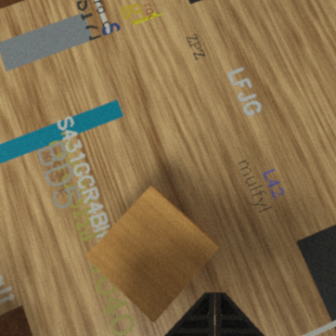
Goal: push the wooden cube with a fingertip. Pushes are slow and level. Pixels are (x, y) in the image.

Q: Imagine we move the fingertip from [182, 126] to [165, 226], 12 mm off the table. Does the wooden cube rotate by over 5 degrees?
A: Yes.
